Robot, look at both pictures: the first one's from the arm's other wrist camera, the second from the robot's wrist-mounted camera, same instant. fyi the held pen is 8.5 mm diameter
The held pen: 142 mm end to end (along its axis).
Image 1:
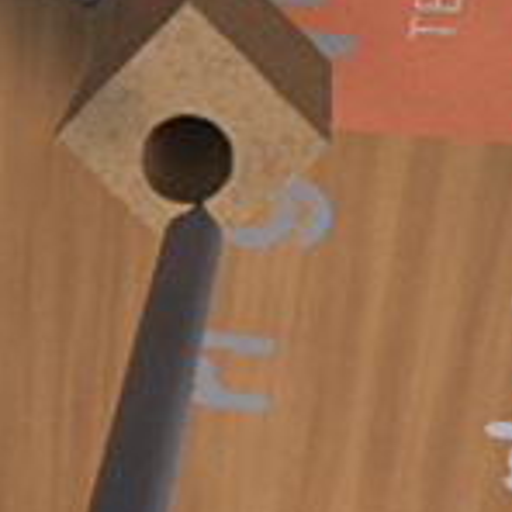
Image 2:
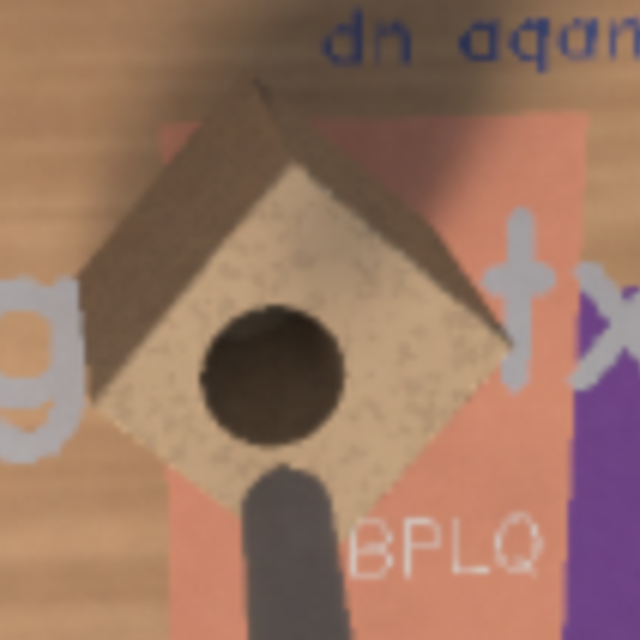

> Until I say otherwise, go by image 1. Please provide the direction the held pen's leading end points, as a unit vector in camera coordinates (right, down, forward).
[0.23, -0.53, 0.82]
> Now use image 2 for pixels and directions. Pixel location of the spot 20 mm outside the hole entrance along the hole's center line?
(294, 439)
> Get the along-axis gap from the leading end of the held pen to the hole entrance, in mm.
17 mm
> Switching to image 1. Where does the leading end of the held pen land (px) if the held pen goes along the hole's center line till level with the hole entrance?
(210, 167)
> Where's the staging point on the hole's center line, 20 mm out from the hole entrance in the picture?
(175, 201)
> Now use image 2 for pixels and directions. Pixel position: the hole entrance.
(273, 377)
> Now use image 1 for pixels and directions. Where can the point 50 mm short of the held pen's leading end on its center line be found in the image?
(162, 367)
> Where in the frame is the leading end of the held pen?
(201, 203)
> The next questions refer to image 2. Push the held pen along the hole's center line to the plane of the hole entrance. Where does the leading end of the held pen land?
(264, 412)
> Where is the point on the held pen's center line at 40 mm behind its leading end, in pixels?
(298, 626)
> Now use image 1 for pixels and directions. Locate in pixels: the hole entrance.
(187, 159)
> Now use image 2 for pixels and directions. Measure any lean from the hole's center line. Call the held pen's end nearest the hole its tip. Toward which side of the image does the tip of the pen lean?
Right
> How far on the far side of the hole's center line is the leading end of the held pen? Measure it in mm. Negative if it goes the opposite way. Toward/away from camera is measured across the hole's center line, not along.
3
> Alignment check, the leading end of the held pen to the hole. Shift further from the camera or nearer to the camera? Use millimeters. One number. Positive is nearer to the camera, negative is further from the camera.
3
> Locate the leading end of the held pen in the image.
(282, 468)
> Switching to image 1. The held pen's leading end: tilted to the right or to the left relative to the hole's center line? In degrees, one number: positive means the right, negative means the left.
0
